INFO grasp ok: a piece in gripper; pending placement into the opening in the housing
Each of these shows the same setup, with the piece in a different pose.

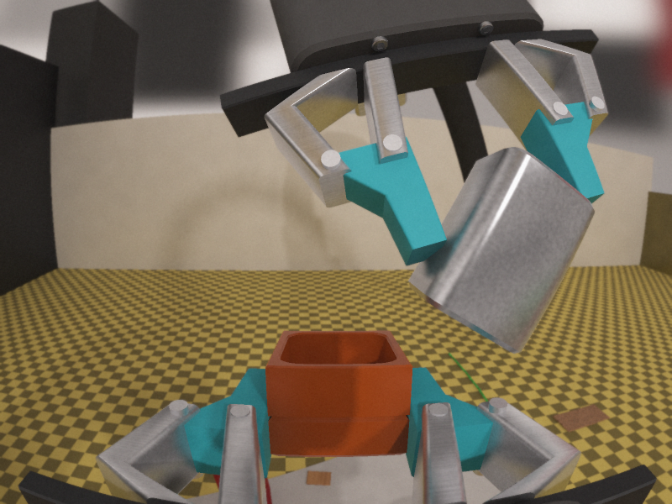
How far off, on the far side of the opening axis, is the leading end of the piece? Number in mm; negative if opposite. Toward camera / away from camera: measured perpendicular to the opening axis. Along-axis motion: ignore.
-5
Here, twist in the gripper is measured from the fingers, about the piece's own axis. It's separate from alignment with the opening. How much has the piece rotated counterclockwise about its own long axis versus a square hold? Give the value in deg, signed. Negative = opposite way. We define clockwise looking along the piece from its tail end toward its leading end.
-1.5
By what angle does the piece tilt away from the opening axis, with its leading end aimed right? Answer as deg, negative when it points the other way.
-30.3
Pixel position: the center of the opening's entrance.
[337, 345]
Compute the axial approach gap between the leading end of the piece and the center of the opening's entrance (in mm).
9

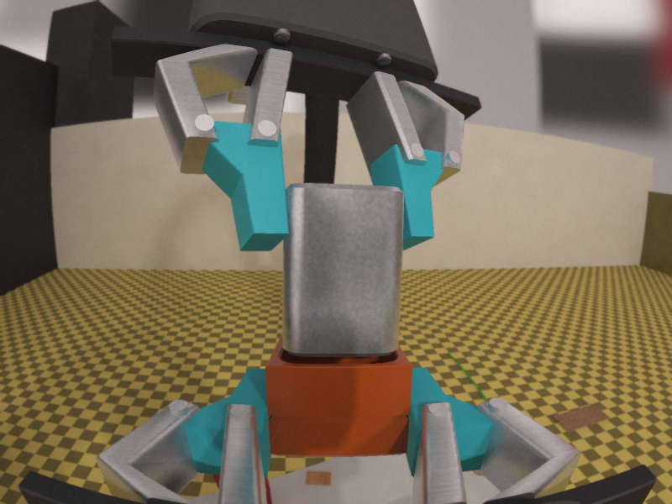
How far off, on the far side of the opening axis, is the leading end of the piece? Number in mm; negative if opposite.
0
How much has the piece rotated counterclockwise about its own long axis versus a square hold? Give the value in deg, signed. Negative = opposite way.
-21.9
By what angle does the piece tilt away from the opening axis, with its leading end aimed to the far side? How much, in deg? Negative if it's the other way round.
0.8
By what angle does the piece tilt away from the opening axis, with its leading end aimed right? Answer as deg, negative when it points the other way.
-1.4
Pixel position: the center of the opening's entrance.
[337, 345]
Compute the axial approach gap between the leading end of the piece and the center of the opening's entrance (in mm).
1

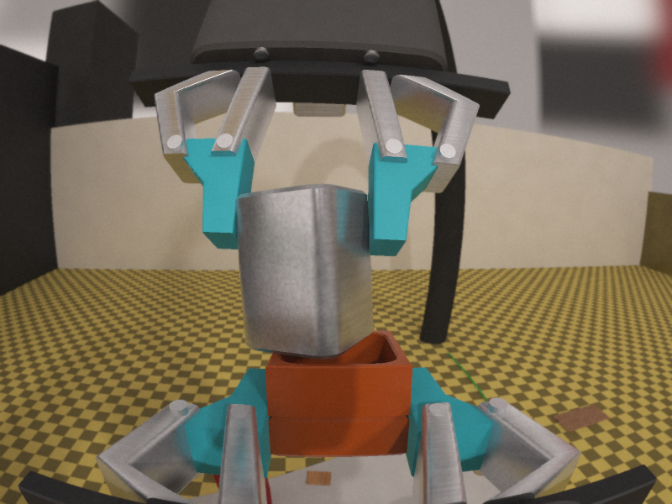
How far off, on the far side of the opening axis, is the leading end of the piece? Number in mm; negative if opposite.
1
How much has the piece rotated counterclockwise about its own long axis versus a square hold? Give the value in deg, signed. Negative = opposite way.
-27.5
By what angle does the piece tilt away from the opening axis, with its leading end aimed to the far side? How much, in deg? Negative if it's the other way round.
0.1
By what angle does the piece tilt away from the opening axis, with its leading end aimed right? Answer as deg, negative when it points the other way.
3.1
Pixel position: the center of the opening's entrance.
[337, 345]
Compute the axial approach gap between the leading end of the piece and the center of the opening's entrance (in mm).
1

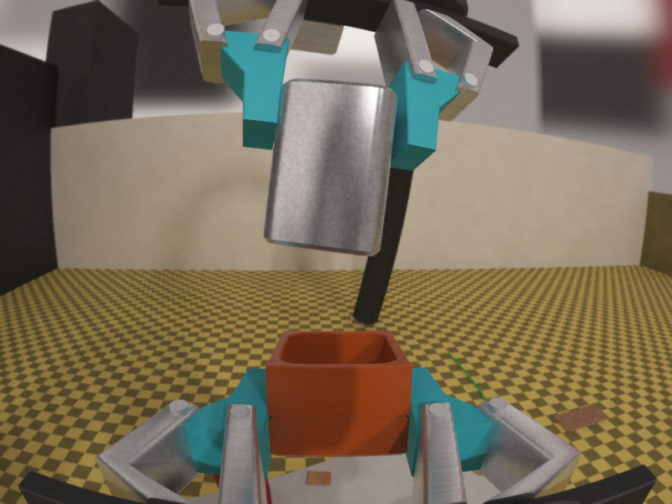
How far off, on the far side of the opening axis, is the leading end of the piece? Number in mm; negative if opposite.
1
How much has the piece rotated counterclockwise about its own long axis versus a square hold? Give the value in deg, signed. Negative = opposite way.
-18.1
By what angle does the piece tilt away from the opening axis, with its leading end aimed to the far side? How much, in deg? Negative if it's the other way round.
4.1
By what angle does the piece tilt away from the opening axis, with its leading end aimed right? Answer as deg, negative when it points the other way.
-6.8
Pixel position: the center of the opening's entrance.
[337, 345]
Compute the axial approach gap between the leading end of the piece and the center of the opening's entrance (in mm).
28

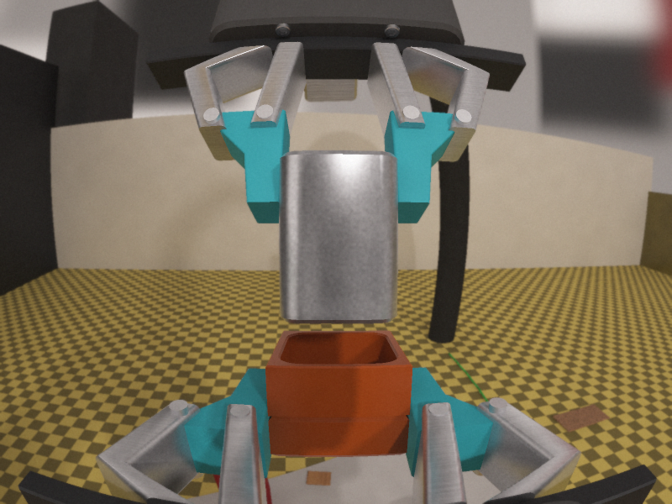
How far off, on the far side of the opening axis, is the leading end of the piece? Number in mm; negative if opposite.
0
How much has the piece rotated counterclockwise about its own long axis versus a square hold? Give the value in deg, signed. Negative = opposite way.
0.0
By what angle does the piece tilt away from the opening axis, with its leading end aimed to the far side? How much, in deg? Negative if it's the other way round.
0.0
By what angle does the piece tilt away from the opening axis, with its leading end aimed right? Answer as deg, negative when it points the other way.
0.0
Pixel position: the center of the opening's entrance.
[337, 345]
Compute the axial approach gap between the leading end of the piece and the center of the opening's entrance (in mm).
9

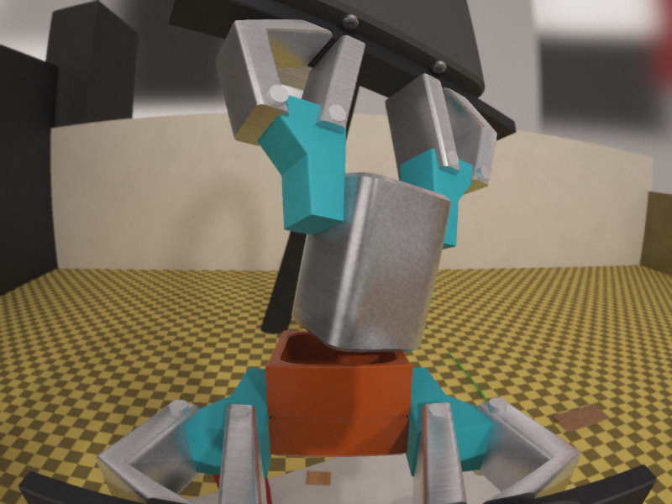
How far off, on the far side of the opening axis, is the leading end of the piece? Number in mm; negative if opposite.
0
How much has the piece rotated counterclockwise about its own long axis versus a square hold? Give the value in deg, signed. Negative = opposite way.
0.0
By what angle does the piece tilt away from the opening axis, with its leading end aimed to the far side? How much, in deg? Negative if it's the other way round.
0.8
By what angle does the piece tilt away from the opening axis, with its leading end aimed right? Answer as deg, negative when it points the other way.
-11.2
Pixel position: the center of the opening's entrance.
[337, 345]
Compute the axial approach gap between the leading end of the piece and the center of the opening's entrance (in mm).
3

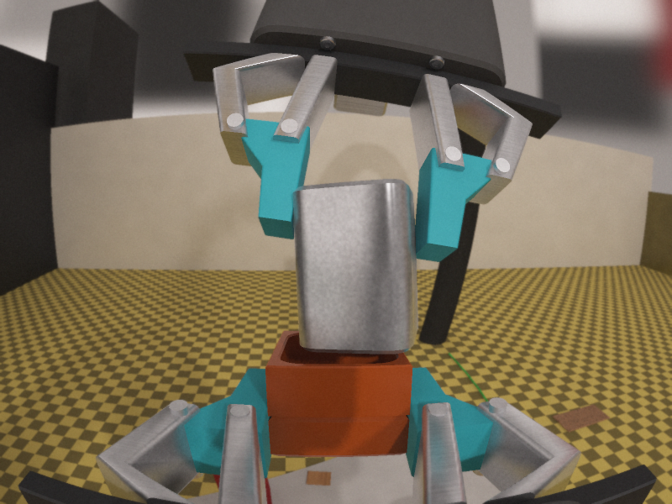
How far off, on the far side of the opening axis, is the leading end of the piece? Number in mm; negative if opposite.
0
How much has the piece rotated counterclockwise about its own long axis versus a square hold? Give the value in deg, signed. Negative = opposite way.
-16.3
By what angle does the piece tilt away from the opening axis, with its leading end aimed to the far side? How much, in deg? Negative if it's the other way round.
-1.3
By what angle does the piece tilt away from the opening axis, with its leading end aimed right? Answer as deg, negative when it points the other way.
2.5
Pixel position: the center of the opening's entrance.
[337, 345]
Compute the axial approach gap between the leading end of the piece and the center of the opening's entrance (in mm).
2

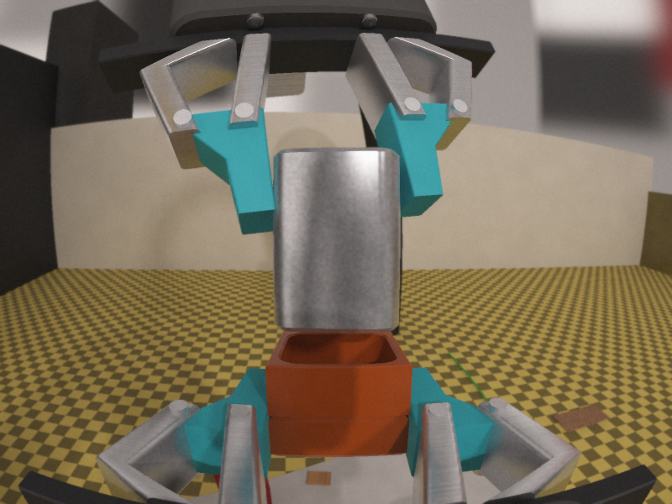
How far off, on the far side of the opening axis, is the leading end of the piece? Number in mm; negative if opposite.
-6
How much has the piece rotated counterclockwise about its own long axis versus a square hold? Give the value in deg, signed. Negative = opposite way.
-16.1
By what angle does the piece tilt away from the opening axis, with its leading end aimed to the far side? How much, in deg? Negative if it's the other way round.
0.0
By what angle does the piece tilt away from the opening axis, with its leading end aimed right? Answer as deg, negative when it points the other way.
0.0
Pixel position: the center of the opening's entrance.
[337, 345]
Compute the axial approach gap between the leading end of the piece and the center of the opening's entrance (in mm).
9
